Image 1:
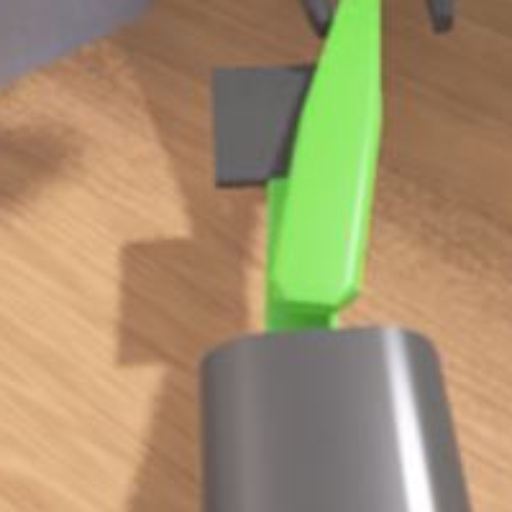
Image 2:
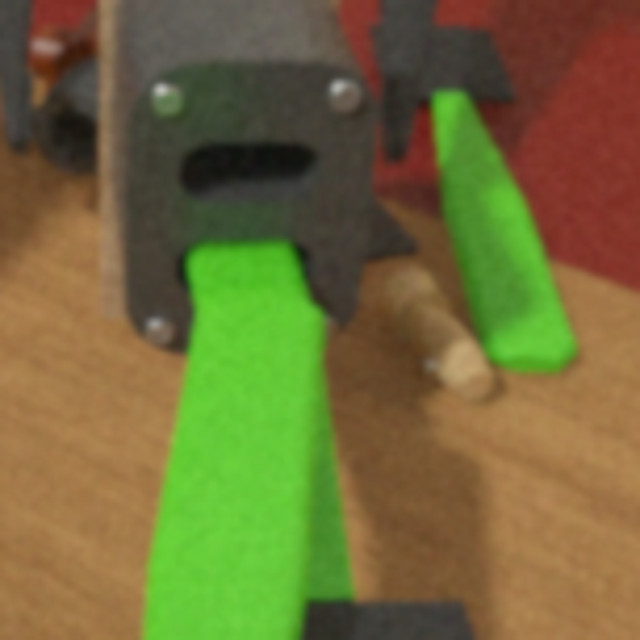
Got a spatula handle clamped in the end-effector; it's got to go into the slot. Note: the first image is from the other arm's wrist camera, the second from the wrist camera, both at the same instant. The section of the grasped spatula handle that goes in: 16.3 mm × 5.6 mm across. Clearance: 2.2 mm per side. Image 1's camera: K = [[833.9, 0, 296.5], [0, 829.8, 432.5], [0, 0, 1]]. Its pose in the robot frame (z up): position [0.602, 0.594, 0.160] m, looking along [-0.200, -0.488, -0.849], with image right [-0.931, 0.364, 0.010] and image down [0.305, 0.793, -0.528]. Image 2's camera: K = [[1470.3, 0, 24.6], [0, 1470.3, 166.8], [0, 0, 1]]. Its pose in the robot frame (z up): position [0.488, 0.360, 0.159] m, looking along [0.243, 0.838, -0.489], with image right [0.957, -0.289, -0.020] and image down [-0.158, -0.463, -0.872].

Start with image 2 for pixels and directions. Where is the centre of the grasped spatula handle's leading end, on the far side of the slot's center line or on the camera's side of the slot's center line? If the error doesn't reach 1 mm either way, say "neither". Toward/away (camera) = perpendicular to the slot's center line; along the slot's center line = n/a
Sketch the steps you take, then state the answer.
Image 2: leading end at (263,299), slot at (249,172)
Image 1: leading end at (309,307), slot at (317,401)
Let g be the gap along the axis, d the offset away from image 2's camera, and s the offset to the right in image 2
s ≈ -2.6 mm
In image 2 it looks 16.8 mm out along the axis: 0.51 g + 0.86 d + 0.01 s = 16.8
In image 1 it looks 16.6 mm out along the axis: 0.83 g - 0.52 d + 0.2 s = 16.6
Solving: g = 24.0 mm, d = 5.3 mm
So: Far side

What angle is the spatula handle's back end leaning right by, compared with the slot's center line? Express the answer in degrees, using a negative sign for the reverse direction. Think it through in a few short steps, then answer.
Leading end at (263,299)
50 mm back along its center line: (228,569)
If it were straight, that would be at (331,574)
The difference has a component of 99.0 px left
At about 9.71 px/mm, that's 99.0 / 9.71 = 10.2 mm
Its back end leans asin(10.2 / 50) = 12° that way, so its leading end points right
So: -12

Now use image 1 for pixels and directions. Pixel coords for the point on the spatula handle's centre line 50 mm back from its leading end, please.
(339,124)

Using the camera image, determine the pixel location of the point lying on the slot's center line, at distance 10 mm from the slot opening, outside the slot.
(311,350)

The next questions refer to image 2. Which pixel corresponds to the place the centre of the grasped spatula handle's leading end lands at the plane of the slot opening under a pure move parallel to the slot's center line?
(240,207)

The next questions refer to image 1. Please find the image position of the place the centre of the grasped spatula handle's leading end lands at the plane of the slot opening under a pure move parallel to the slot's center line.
(323,421)
